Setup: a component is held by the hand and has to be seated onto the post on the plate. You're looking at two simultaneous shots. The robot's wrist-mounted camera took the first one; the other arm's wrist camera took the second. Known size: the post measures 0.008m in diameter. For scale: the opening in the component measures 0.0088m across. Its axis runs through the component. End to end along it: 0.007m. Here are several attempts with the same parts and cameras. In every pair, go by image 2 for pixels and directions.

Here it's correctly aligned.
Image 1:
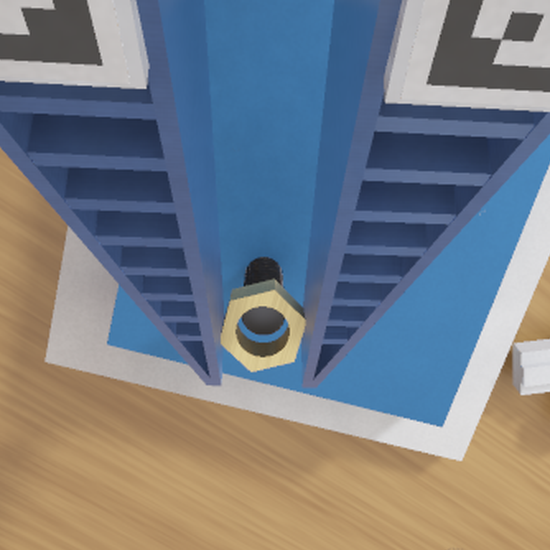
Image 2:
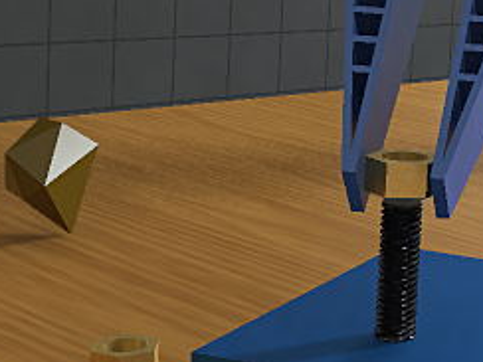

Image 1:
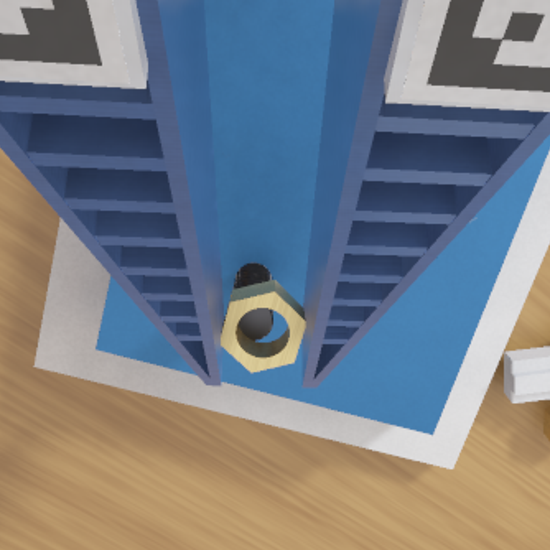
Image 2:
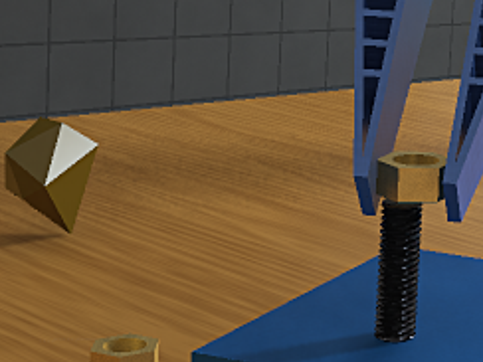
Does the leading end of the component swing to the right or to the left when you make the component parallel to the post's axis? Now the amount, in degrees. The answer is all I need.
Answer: 1° left
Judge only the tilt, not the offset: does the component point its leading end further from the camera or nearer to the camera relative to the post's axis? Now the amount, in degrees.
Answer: 2° further
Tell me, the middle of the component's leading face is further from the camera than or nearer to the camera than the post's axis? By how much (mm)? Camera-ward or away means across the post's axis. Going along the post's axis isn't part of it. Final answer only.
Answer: 0.4 mm further
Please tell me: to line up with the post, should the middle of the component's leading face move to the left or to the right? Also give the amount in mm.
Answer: 2.2 mm left
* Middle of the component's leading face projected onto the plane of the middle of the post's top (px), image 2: (414, 201)

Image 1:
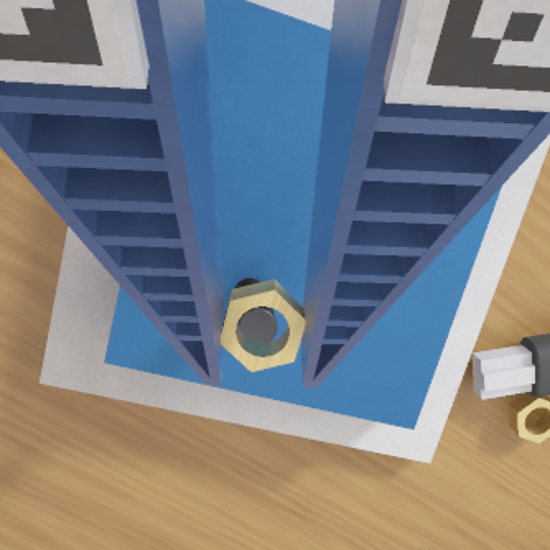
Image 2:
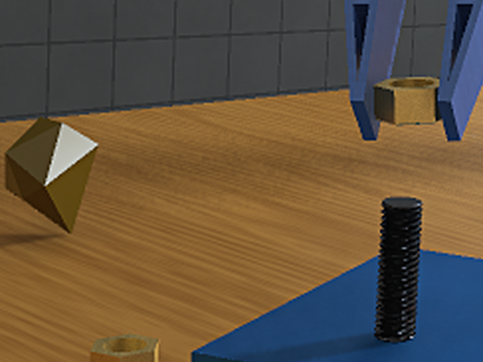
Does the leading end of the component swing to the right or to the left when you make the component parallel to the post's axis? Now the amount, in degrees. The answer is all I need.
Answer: 5° left
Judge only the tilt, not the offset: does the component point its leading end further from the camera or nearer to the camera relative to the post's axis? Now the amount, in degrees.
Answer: 2° further
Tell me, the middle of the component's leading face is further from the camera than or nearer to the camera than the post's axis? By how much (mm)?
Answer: 6.1 mm further
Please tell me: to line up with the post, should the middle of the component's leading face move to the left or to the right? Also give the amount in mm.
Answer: 1.0 mm left
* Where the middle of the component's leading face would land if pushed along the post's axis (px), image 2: (408, 193)
